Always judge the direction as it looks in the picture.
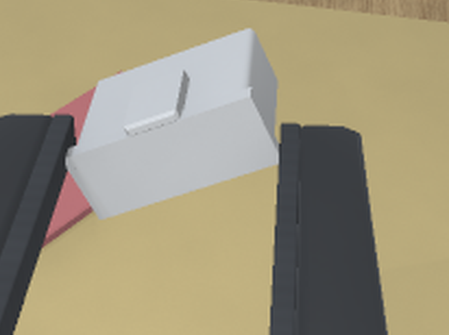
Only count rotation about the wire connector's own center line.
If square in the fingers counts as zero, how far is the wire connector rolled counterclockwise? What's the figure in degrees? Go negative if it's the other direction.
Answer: 24
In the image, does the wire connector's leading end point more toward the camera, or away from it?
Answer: Away
